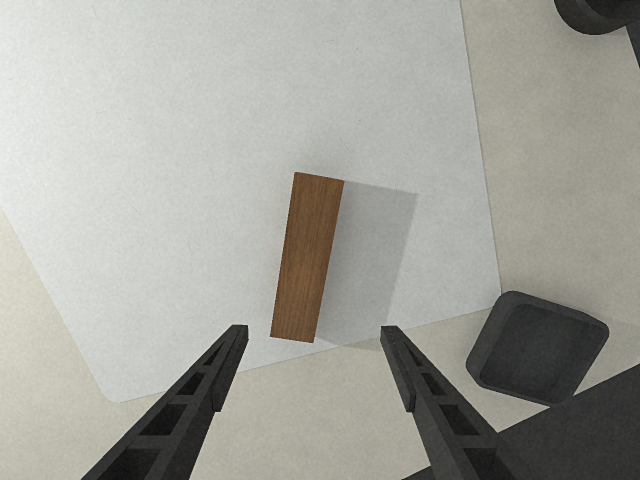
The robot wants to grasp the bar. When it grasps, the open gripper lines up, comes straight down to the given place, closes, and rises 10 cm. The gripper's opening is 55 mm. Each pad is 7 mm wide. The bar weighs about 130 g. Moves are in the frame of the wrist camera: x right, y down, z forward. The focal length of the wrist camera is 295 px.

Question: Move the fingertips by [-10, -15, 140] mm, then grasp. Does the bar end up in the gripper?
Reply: No

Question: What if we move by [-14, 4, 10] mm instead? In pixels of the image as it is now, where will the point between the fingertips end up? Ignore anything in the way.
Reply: [284, 333]

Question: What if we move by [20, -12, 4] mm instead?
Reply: [360, 301]
